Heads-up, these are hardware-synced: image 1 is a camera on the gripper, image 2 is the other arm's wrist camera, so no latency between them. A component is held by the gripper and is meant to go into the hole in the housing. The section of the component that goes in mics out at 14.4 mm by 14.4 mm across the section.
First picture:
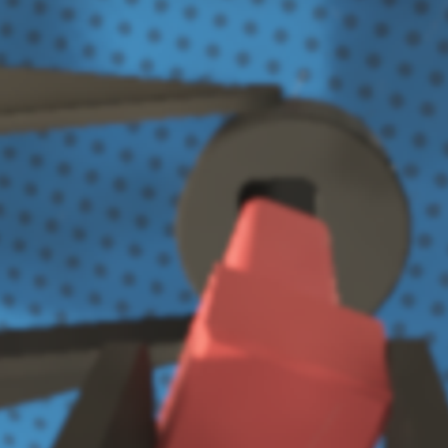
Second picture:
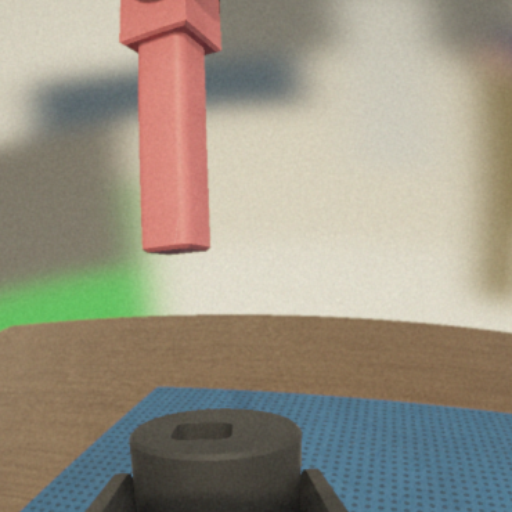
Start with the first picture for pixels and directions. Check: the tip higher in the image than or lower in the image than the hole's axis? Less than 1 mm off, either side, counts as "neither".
higher
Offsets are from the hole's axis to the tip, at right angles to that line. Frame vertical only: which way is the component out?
Toward the top
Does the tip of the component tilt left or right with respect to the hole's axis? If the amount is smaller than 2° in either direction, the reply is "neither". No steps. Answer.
neither
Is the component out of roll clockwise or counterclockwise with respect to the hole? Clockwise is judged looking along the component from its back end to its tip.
clockwise
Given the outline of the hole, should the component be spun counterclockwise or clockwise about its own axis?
counterclockwise
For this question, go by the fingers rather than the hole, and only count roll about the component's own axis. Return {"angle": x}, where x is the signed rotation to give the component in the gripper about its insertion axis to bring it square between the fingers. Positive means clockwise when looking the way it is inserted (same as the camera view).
{"angle": -22}
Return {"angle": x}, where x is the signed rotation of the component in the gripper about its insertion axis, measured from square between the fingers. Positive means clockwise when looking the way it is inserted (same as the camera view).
{"angle": 22}
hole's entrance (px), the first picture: (279, 217)
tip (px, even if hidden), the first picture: (276, 249)
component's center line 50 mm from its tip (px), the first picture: (271, 338)
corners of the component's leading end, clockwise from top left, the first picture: (254, 201), (325, 227), (298, 296), (228, 270)
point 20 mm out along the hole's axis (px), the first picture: (277, 239)
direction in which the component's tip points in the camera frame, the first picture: [0.04, -0.25, 0.97]
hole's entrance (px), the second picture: (202, 430)
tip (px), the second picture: (177, 251)
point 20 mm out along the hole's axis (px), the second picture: (199, 358)
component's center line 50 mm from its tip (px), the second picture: (172, 81)
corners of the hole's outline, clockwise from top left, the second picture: (177, 423), (233, 422), (231, 439), (168, 440)
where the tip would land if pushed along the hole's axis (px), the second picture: (186, 430)
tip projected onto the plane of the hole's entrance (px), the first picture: (279, 195)
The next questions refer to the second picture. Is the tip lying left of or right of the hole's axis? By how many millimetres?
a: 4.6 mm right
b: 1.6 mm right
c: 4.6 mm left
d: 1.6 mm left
c
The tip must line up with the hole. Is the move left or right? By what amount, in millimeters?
right, 4.6 mm
